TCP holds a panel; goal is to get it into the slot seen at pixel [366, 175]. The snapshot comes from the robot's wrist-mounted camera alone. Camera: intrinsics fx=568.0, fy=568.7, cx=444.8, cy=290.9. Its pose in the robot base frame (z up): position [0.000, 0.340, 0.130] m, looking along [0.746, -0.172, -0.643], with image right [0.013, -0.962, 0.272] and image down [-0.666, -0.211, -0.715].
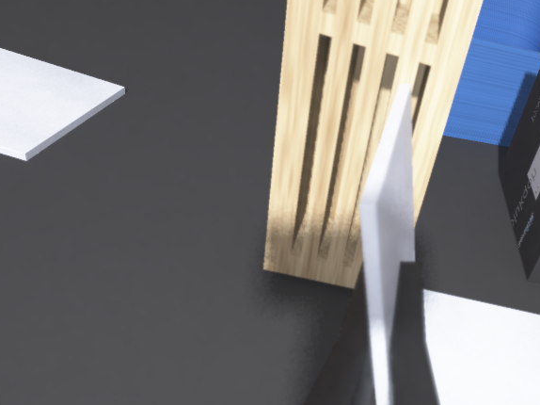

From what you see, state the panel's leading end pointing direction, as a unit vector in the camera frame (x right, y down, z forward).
[0.05, -0.61, 0.79]

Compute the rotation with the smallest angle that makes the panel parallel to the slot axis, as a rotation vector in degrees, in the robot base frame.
[0, -3, 3]

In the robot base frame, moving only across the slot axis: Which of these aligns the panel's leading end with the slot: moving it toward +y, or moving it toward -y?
+y

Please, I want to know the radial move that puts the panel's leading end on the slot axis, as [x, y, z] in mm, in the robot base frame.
[0.0, 13.3, 4.6]

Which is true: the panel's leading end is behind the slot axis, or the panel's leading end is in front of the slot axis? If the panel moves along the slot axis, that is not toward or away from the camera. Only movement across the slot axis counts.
Behind

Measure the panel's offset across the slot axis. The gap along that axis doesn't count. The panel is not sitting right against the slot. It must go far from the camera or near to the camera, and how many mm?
Near to the camera, by 6 mm.

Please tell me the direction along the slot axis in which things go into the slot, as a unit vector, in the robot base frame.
[1.00, 0.00, 0.00]

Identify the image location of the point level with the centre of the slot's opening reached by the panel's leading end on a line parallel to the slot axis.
(409,200)

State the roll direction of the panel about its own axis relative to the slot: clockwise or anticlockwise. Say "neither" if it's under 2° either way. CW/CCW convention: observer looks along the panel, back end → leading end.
Anticlockwise

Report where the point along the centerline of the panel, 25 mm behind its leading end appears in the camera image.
(399,254)

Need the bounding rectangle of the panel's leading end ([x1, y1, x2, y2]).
[399, 84, 415, 299]

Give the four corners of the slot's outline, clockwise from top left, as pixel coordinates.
(386,52), (399,56), (351,268), (341,266)

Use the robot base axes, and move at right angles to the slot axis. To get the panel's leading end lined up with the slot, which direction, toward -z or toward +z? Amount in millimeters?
5 mm +z

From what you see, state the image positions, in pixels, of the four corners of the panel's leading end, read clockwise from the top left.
(399,84), (411,84), (415,299), (407,298)

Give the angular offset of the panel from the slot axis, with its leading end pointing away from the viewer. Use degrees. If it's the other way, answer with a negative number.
4

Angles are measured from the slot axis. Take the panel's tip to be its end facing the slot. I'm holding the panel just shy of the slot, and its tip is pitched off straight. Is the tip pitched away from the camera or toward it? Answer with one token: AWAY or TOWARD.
AWAY

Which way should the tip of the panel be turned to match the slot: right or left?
Left

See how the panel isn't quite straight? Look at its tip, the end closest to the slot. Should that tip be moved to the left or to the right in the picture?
Left

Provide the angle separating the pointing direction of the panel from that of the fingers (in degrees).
5

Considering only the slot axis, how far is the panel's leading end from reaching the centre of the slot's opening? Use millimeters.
3 mm

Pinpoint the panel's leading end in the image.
(408,205)
